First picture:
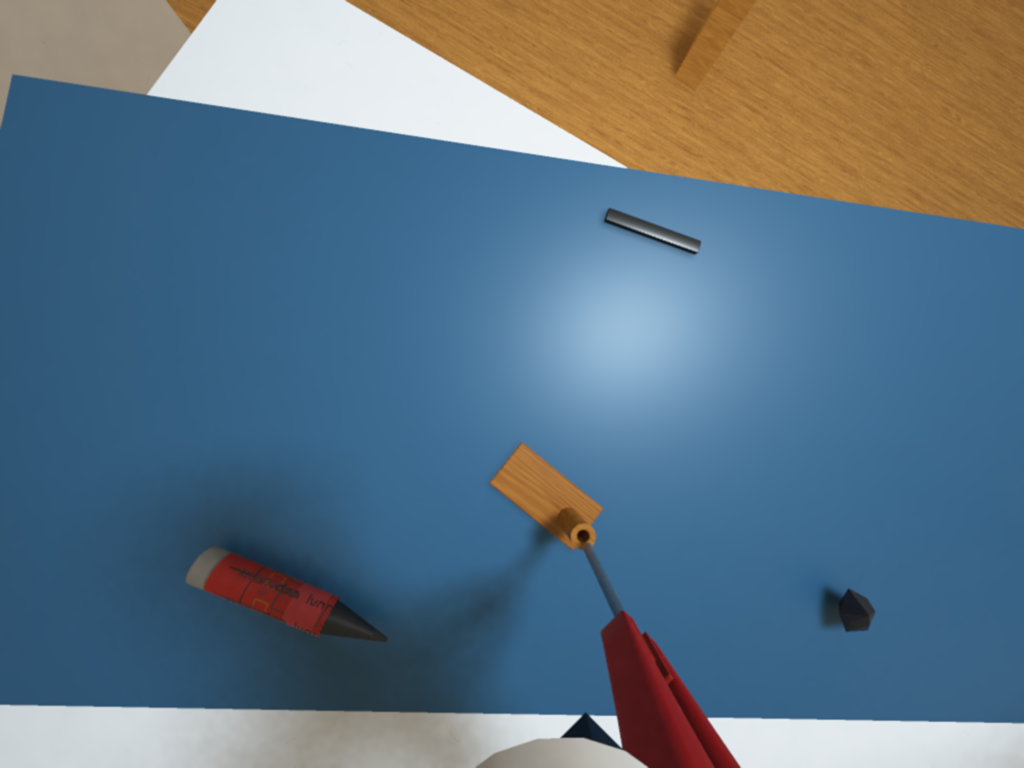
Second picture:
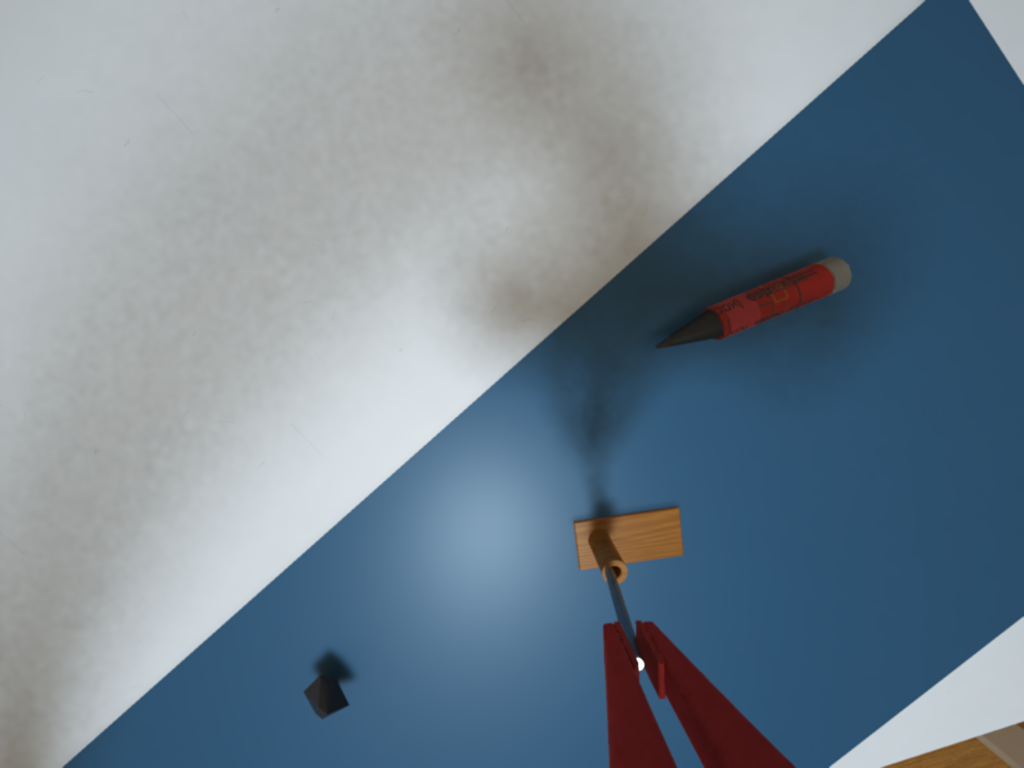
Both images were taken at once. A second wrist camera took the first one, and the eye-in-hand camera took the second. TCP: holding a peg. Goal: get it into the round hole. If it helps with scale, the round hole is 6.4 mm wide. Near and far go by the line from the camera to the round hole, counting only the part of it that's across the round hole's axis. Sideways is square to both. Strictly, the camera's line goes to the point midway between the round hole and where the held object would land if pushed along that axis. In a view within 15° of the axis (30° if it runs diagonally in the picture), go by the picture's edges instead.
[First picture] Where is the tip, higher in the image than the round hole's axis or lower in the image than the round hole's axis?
Lower
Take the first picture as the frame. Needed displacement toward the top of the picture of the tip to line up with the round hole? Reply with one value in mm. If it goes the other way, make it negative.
+3.8
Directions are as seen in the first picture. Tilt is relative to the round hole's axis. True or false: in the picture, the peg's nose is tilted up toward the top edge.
True
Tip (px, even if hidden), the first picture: [586, 546]
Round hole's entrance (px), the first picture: [583, 536]
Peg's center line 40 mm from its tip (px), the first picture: [616, 606]
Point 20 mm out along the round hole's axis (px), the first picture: [596, 552]
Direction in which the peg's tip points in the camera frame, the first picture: [-0.08, -0.14, 0.99]
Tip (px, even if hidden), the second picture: [609, 571]
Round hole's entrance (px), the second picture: [615, 572]
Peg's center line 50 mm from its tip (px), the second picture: [628, 635]
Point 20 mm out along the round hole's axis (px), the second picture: [628, 600]
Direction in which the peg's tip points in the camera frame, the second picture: [0.12, 0.05, 0.99]
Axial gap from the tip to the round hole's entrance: 2.2 mm
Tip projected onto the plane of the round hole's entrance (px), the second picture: [608, 569]
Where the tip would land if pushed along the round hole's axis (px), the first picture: [585, 544]
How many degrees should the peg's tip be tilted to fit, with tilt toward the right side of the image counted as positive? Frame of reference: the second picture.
-4°
